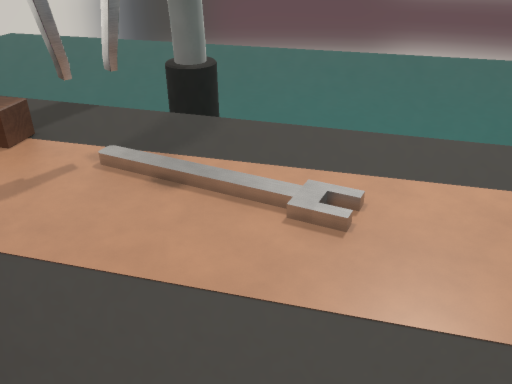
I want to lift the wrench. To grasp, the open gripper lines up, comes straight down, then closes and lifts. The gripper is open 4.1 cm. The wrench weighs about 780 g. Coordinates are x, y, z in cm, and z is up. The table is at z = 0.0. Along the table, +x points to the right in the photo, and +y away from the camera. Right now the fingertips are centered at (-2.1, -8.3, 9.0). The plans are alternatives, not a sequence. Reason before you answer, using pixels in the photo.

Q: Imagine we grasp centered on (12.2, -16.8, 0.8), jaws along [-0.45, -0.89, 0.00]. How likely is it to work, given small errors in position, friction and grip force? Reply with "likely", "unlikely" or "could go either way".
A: Open fingertips: (215, 189) and (236, 171)
Their height above the table: 0.8 cm
Way in: clear.
The fingers overlap it by 0.5 cm from their tips.
Width at the pads: 2.2 cm
Once gripped, the pads press on it head-on.
Weight: about 780 g
Center of mass: (226, 181), 0.1 cm horizontally from the middle of where it's gripped
The pads can hold that.
Answer: likely

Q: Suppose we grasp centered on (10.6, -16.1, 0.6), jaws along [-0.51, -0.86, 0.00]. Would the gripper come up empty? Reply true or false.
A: Open fingertips: (197, 188) and (222, 171)
Their height above the table: 0.6 cm
Way in: clear.
The fingers overlap it by 0.8 cm from their tips.
Width at the pads: 2.3 cm
Once gripped, the pads press on it about 5° from head-on.
Weight: about 780 g
Center of mass: (226, 181), 1.7 cm horizontally from the middle of where it's gripped
The pads can hold that.
Answer: false

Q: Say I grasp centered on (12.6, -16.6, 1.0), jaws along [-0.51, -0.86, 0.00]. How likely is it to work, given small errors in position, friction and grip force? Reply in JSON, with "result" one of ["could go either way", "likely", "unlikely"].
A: Open fingertips: (218, 186) and (242, 169)
Their height above the table: 1.0 cm
Way in: clear.
The fingers overlap it by 0.4 cm from their tips.
Width at the pads: 2.3 cm
Once gripped, the pads press on it head-on.
Weight: about 780 g
Center of mass: (226, 181), 0.2 cm horizontally from the middle of where it's gripped
The pads can hold that.
Answer: {"result": "likely"}

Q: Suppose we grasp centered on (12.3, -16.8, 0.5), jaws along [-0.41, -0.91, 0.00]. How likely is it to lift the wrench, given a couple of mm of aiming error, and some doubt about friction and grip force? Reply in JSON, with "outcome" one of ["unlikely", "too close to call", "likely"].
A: Open fingertips: (217, 192) and (237, 174)
Their height above the table: 0.5 cm
Way in: clear.
The fingers overlap it by 0.9 cm from their tips.
Width at the pads: 2.3 cm
Once gripped, the pads press on it head-on.
Weight: about 780 g
Center of mass: (226, 181), 0.1 cm horizontally from the middle of where it's gripped
The pads can hold that.
Answer: {"outcome": "likely"}
